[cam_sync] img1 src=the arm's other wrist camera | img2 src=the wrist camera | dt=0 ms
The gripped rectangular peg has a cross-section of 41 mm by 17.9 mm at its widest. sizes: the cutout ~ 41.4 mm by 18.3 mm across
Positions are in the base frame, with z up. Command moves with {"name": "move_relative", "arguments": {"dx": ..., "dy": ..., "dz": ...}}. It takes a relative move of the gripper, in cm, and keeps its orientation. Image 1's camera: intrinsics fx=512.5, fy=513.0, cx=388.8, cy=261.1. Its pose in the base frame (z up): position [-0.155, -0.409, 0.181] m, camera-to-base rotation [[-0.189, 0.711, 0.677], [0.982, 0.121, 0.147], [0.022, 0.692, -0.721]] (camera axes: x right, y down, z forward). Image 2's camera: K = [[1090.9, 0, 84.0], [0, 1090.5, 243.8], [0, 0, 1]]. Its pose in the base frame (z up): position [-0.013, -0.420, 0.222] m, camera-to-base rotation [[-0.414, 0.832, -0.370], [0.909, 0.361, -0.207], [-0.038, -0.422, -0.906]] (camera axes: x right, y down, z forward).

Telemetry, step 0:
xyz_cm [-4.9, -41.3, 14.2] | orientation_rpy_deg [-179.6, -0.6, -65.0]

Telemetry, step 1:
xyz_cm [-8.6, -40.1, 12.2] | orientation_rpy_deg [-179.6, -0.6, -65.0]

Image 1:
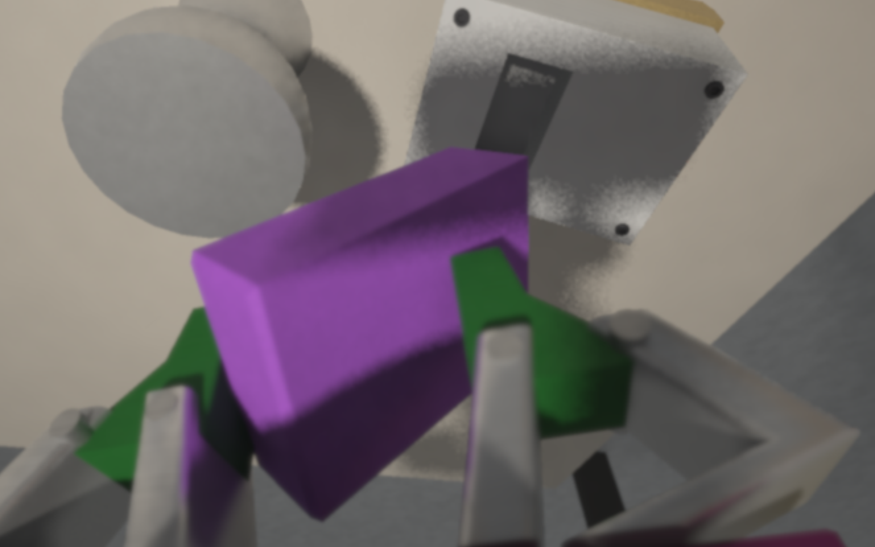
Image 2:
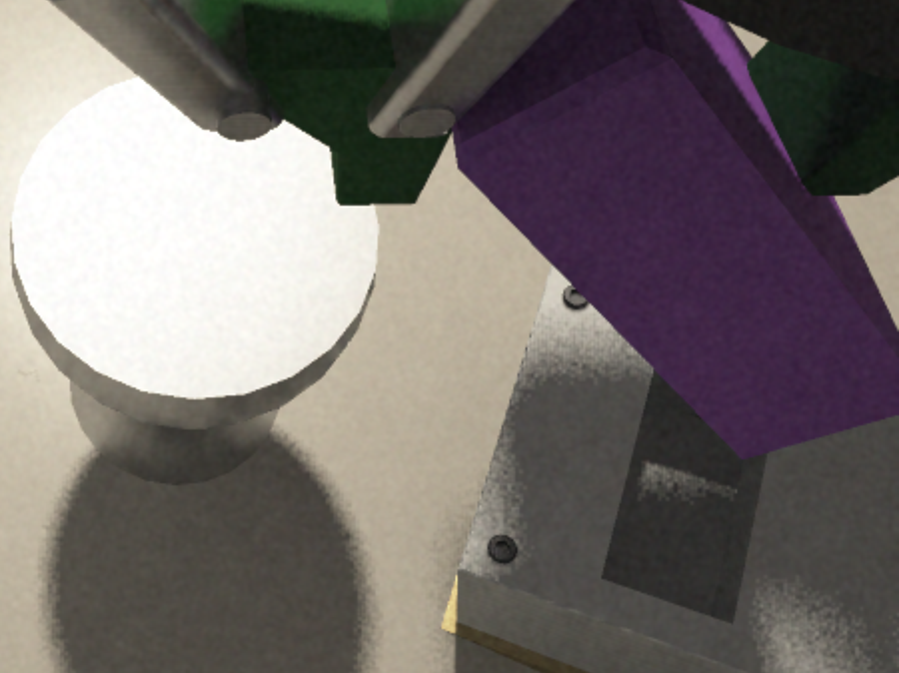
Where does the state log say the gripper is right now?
[-8.6, -40.1, 12.2]

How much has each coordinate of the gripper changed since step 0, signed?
[-3.7, 1.2, -2.0]

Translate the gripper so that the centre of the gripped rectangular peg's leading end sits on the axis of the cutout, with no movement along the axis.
{"name": "move_relative", "arguments": {"dx": 0.2, "dy": 0.2, "dz": 0.0}}

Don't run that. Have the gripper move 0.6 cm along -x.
{"name": "move_relative", "arguments": {"dx": -0.6, "dy": 0.0, "dz": 0.0}}
